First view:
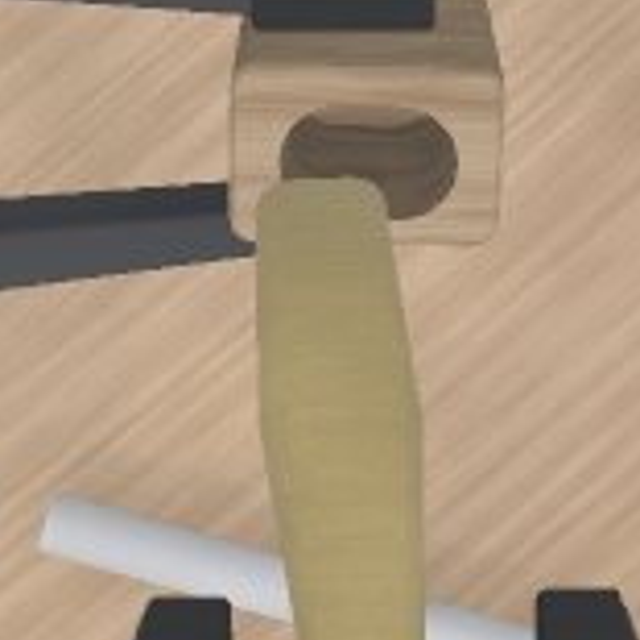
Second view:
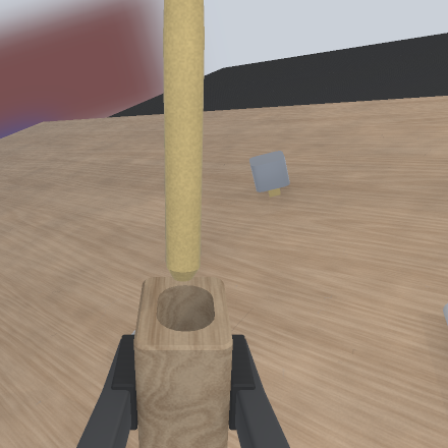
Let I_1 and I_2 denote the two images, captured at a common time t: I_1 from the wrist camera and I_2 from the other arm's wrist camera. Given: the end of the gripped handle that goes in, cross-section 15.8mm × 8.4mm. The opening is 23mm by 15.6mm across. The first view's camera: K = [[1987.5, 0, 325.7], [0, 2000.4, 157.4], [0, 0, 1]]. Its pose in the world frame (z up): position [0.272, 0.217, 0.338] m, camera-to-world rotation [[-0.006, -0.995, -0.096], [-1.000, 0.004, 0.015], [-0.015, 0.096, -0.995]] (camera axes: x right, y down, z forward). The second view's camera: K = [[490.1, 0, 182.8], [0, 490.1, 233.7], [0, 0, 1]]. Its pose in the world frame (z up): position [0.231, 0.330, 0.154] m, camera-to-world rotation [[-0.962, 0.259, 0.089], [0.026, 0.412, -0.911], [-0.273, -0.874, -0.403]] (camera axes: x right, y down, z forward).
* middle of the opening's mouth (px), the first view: [368, 163]
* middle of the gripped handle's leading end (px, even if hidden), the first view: [319, 198]
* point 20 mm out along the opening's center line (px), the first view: [369, 225]
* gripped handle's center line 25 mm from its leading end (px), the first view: [327, 286]
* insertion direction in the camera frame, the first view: [0.01, -0.36, 0.93]
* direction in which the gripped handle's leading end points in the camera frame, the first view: [-0.04, -0.37, 0.93]
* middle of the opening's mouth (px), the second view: [185, 306]
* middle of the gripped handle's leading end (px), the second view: [182, 272]
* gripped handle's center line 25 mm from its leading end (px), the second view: [182, 175]
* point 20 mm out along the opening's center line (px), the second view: [185, 240]
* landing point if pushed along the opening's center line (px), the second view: [182, 319]
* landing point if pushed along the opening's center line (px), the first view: [321, 156]
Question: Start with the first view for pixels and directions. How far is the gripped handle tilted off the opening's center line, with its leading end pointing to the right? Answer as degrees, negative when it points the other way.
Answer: -3
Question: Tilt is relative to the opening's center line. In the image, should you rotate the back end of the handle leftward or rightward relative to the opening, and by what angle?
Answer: Leftward, 3°
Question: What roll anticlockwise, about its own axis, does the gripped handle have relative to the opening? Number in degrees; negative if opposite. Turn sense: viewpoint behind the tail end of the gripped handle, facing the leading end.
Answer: 3
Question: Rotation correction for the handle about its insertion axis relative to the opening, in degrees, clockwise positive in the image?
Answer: +3
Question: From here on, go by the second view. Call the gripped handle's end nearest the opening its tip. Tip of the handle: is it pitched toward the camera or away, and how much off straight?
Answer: Toward, 3°
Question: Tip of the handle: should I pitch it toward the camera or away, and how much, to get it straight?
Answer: Away, 3°
